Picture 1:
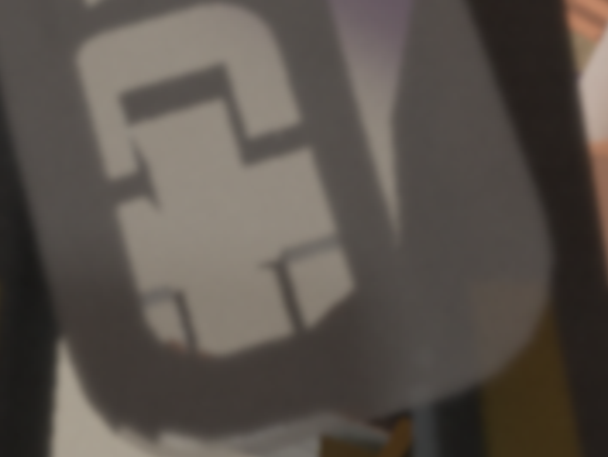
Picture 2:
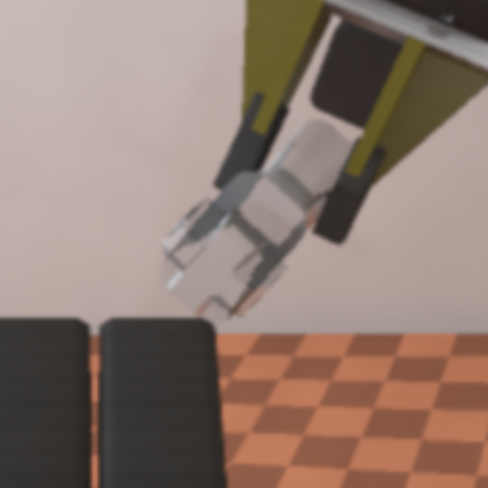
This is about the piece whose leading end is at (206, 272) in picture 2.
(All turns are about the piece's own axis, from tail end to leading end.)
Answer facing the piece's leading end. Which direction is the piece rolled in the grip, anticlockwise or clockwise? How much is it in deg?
clockwise, 17°
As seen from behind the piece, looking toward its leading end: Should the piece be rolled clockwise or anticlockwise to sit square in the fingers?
clockwise
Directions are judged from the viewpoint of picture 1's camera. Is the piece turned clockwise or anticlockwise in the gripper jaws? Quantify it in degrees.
anticlockwise, 17°
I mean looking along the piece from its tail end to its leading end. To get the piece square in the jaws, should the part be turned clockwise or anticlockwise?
clockwise
